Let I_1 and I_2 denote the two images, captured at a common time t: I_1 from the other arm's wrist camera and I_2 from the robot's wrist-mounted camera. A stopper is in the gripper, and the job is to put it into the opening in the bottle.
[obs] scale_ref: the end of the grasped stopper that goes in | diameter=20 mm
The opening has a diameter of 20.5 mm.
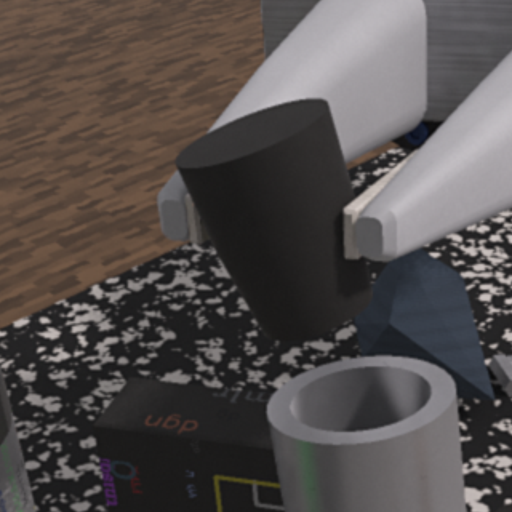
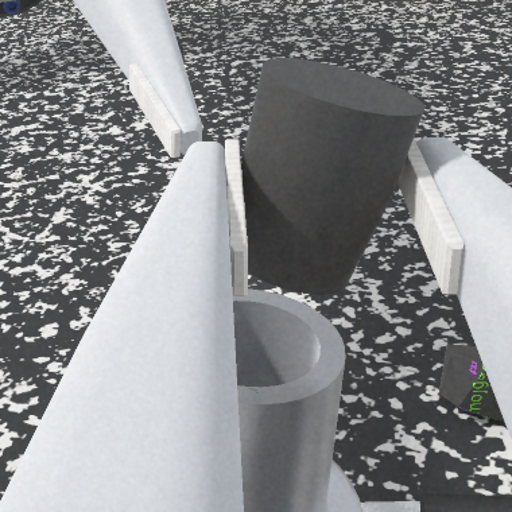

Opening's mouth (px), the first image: [360, 397]
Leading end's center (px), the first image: [317, 312]
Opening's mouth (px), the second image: [247, 340]
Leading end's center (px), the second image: [289, 263]
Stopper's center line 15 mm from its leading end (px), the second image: [319, 163]
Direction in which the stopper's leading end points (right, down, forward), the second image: [-0.22, 0.93, 0.31]
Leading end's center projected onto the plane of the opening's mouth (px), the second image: [282, 342]
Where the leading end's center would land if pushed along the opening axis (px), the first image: [330, 395]
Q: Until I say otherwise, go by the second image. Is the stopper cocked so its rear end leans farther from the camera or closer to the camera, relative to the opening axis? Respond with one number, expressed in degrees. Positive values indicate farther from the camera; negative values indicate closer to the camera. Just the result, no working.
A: 6
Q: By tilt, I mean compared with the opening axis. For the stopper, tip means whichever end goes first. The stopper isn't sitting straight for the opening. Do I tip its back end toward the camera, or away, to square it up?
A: Toward
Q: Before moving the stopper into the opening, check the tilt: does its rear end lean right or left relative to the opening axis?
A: Right
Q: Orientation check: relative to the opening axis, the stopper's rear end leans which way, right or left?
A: Right
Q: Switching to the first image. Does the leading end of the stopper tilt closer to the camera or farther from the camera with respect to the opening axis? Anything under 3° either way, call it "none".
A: none
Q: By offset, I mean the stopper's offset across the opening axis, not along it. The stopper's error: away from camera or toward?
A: Away from the camera.
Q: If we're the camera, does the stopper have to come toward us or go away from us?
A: toward us
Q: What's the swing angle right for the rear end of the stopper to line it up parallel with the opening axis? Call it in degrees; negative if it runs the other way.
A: 11
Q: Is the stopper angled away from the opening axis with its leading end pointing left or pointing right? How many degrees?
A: 11° right
